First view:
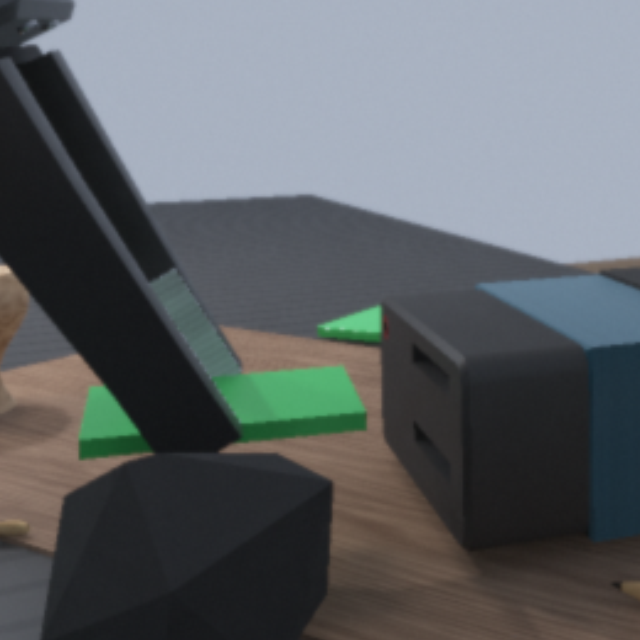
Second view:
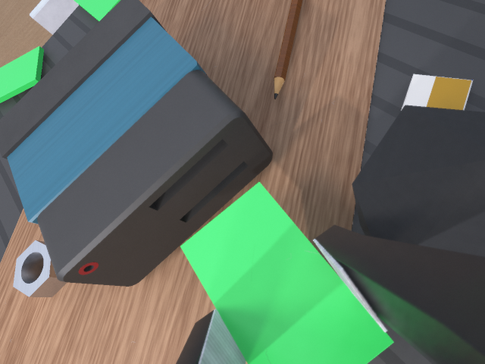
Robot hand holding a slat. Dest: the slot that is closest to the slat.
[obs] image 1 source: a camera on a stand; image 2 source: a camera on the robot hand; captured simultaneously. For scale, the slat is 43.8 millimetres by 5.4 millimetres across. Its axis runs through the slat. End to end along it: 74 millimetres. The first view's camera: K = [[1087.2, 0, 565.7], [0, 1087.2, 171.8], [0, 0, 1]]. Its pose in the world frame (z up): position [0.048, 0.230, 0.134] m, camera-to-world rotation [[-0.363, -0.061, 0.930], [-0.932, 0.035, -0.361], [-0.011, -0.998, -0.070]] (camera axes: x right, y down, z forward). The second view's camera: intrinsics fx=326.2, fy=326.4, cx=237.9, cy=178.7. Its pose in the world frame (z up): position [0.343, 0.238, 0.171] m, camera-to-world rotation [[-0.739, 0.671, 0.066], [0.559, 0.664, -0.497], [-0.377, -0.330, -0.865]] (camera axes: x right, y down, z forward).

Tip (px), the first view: (354, 395)
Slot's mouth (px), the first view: (429, 368)
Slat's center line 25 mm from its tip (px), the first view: (267, 404)
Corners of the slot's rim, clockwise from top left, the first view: (412, 342), (448, 374), (449, 397), (412, 362)
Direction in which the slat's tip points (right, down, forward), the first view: [0.94, -0.02, 0.34]
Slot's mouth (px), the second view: (189, 175)
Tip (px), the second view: (221, 215)
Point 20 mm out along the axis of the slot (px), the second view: (211, 207)
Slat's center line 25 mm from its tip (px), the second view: (254, 261)
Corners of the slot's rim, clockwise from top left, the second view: (148, 207), (222, 138), (228, 145), (157, 210)
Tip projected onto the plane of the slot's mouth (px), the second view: (195, 180)
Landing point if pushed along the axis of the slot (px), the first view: (429, 387)
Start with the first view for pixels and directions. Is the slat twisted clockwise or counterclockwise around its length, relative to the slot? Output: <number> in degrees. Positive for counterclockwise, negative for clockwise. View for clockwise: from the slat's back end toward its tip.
-4
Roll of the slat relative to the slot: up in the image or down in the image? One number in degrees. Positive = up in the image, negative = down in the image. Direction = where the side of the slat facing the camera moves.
-4
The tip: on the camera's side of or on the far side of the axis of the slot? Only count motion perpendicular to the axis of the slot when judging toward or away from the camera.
Far side
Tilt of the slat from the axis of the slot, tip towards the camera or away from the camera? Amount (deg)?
1° towards
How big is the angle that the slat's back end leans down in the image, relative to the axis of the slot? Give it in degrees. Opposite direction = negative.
-1
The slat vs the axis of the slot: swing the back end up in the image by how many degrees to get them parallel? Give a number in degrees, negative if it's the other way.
-1
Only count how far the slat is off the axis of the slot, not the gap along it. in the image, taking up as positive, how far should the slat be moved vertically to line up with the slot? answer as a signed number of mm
+5.8 mm
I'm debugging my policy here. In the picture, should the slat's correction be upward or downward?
Upward
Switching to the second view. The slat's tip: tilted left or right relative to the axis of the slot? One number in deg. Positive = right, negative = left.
1
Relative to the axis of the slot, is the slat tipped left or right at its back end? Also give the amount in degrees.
1° left
